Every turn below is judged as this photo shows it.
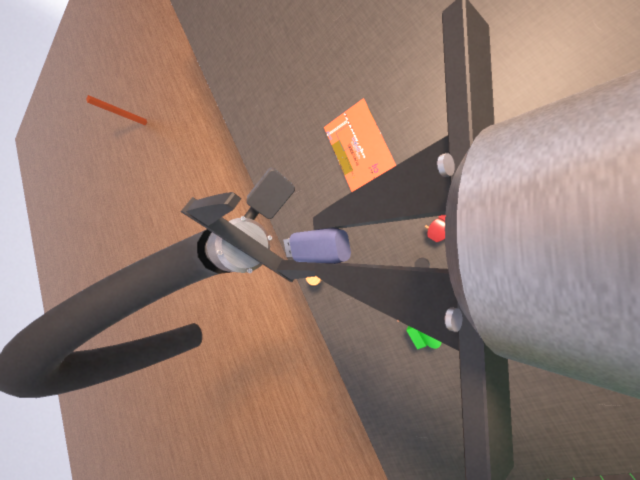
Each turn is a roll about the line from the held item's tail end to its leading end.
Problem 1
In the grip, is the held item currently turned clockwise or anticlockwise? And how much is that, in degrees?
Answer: 10.0 deg anticlockwise
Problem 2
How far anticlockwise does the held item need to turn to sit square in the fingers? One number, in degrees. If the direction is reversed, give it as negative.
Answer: -10.0
